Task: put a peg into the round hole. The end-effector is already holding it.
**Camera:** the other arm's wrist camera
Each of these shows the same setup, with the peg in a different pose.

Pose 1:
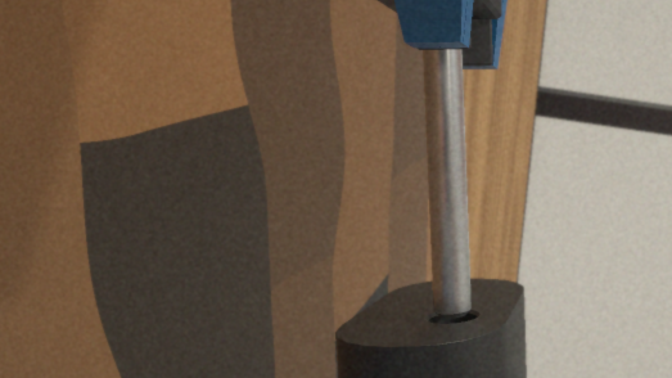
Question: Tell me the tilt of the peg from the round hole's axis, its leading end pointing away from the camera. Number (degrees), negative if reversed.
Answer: 0
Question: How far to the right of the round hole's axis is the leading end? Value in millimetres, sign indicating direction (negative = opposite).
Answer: 0.0
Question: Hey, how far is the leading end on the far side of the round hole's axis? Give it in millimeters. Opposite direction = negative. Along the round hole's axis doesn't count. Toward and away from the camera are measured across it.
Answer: 0.0
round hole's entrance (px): (452, 316)

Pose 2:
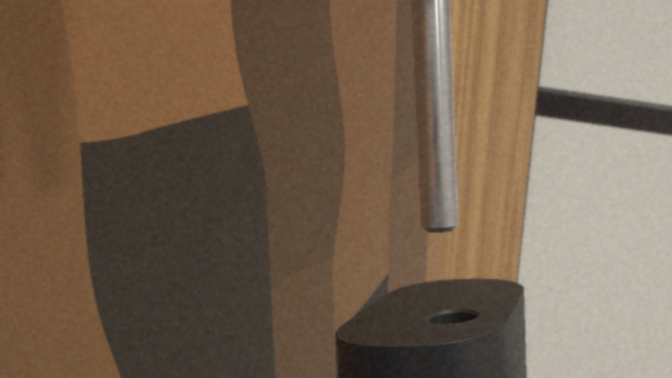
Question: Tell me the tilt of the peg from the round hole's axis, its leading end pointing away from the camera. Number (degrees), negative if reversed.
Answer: 0
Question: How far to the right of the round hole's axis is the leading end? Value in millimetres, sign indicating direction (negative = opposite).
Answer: -1.1
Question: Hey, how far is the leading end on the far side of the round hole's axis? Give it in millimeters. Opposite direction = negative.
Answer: 2.0
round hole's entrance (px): (452, 316)

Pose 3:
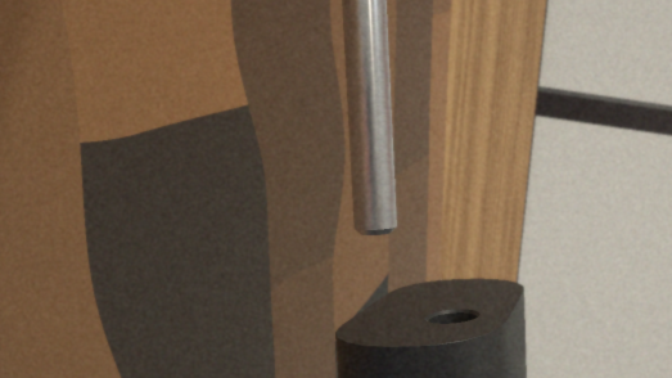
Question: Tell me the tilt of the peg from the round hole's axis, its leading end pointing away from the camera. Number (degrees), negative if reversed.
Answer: 0
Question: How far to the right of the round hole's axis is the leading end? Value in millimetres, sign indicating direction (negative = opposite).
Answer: -8.0
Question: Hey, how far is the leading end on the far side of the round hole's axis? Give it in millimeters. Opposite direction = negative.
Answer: -3.1
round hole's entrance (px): (452, 316)

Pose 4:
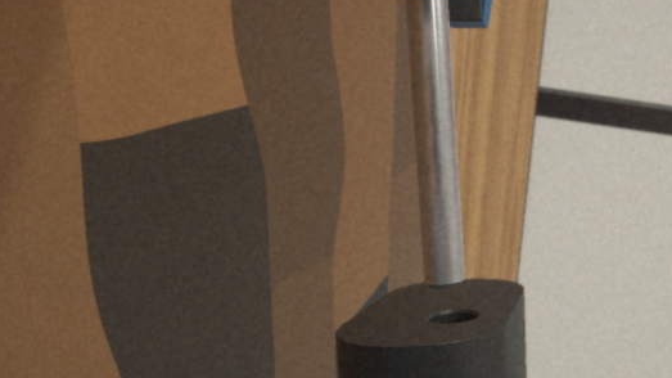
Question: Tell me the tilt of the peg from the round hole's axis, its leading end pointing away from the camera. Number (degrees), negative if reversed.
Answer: 0
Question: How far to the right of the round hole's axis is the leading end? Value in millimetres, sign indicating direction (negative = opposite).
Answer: -0.7
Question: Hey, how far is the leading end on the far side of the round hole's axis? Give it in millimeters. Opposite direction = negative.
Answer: -4.4
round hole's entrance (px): (452, 316)

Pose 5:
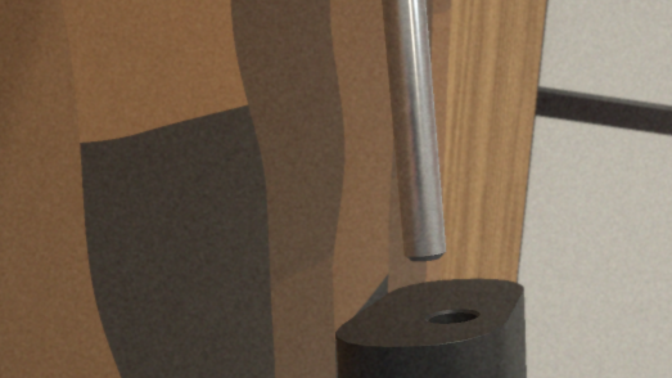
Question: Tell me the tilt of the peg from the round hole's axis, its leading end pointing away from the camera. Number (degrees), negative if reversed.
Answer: -1
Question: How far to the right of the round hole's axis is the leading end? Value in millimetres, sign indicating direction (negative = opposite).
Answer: -2.7
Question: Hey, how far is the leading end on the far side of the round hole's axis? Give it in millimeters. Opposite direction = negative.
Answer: -5.8
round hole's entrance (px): (452, 316)

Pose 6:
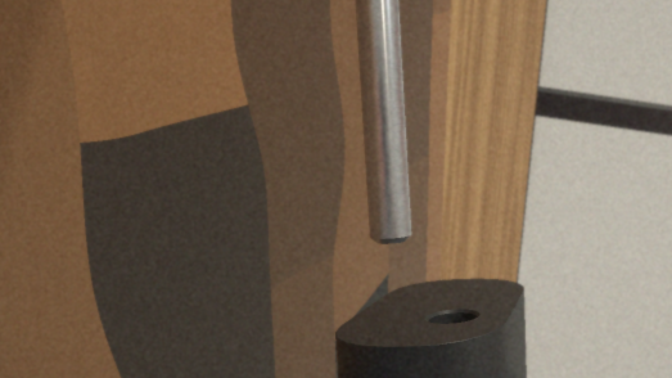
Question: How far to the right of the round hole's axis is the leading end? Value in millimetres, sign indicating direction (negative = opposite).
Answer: -6.5
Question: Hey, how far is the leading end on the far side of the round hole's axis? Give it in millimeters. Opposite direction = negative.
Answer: -2.4
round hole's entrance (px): (452, 316)

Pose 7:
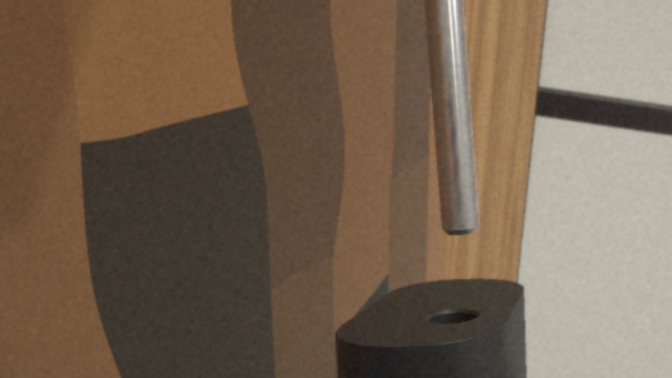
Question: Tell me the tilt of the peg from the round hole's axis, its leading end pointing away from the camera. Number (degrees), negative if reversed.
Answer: -1
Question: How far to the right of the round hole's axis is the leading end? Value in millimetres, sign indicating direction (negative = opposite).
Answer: 1.3
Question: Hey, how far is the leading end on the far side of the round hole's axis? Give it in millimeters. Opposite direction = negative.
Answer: 0.5
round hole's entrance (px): (452, 316)

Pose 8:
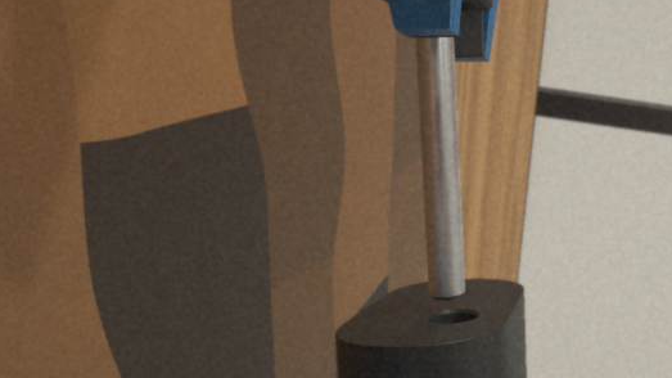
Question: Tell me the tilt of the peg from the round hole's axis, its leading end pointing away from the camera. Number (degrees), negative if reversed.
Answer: 1
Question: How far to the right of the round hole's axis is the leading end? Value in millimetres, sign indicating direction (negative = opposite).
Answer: -0.6
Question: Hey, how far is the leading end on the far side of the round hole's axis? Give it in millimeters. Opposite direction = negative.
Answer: 3.0
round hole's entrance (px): (452, 316)
